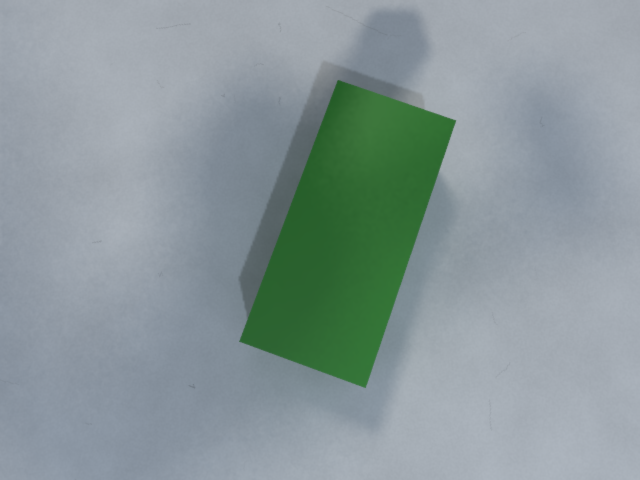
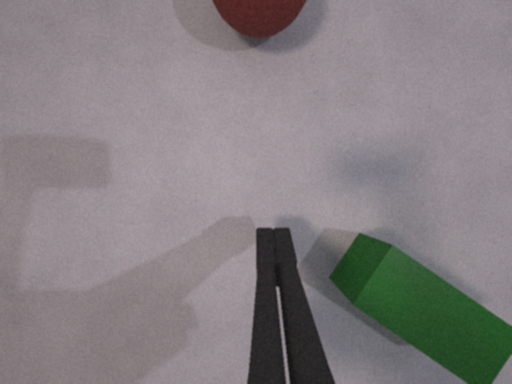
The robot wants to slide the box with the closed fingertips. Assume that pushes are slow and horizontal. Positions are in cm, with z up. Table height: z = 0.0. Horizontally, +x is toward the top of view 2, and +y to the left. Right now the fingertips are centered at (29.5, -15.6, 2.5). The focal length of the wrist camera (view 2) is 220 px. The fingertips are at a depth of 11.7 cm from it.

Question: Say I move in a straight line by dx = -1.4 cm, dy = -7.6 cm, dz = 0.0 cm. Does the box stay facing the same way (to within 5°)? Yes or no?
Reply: No

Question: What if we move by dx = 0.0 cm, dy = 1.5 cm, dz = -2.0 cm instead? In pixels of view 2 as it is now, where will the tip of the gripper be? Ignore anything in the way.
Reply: (245, 233)

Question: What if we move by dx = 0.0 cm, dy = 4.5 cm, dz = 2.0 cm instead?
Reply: (173, 249)
